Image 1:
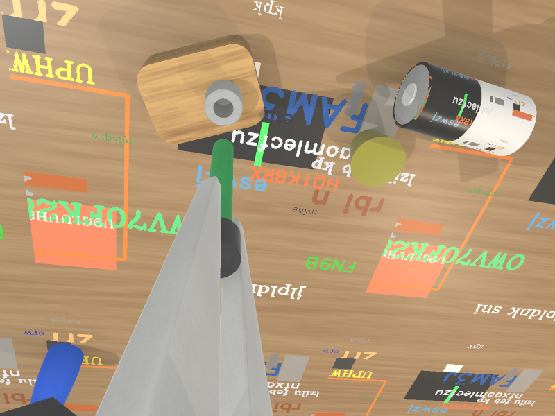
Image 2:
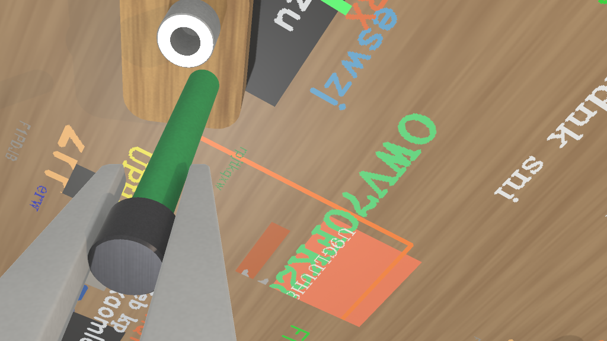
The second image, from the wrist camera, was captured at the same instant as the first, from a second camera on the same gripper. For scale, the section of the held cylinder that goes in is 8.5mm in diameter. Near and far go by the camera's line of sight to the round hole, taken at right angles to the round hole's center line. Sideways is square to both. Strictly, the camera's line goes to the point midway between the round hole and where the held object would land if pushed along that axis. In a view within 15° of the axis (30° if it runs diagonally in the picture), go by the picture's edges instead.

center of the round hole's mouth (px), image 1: (223, 108)
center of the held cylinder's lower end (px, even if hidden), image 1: (223, 147)
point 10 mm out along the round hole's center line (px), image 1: (222, 116)
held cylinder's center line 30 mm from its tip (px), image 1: (220, 182)
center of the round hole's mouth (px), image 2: (185, 41)
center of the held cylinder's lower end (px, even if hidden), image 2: (204, 82)
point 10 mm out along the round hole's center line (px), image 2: (179, 54)
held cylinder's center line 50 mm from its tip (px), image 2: (159, 188)
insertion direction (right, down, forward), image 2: [0.02, -0.55, 0.83]
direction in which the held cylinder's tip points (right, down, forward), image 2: [0.05, -0.55, 0.83]
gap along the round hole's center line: 21 mm
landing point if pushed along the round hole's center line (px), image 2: (214, 52)
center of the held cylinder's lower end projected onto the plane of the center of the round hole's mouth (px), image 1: (224, 127)

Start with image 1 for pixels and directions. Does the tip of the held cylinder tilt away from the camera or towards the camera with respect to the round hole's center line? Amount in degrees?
away, 1°

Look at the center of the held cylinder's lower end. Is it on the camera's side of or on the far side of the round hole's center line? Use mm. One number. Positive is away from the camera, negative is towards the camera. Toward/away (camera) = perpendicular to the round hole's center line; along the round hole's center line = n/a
9

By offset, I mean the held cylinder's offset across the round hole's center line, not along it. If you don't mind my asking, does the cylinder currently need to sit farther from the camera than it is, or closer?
closer

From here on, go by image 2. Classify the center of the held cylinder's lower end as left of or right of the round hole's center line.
right

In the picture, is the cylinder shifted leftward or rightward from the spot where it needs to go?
It's shifted rightward.
